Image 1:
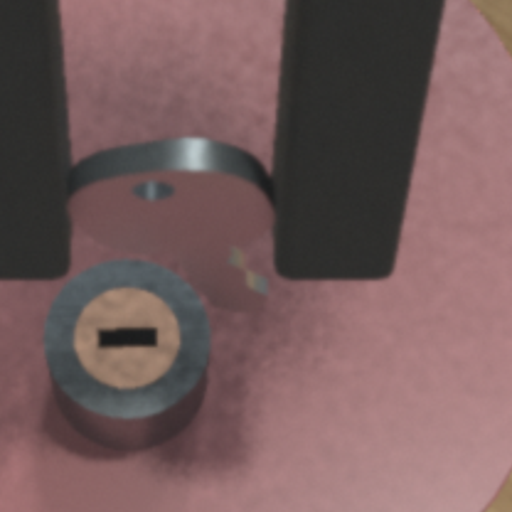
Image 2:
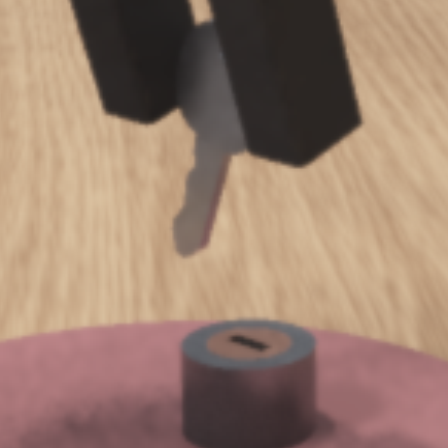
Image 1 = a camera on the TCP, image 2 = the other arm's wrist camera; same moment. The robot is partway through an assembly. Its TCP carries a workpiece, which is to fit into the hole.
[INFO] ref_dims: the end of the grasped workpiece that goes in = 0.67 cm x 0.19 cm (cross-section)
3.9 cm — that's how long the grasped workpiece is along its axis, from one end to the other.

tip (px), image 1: [248, 304]
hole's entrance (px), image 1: [127, 337]
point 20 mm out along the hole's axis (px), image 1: [122, 271]
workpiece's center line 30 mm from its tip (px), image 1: [170, 198]
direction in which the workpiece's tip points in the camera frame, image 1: [0.30, 0.14, 0.94]
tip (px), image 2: [184, 254]
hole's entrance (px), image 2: [249, 343]
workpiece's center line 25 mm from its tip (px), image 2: [221, 112]
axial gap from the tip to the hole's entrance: 10.9 mm
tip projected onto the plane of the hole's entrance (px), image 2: [185, 320]
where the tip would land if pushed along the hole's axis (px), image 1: [243, 338]
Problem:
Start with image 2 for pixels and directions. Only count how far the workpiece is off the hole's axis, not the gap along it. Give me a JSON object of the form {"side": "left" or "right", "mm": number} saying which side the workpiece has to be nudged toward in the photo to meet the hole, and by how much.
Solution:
{"side": "right", "mm": 9.7}
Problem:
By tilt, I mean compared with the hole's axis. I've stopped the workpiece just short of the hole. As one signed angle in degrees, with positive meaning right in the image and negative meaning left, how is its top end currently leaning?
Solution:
13°
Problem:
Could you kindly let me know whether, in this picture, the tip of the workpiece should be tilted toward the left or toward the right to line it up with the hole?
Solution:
The tip should be tilted toward the right.
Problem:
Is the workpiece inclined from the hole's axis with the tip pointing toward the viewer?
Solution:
no
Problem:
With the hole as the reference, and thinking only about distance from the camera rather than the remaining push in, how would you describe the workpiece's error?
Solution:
Further from the camera than the target
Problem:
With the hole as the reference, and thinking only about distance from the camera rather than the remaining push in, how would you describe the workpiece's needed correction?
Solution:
Closer to the camera
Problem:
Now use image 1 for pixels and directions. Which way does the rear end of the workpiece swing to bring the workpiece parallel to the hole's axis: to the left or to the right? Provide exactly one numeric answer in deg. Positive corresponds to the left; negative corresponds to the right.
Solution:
-18
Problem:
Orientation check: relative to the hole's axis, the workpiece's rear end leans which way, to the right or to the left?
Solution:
left
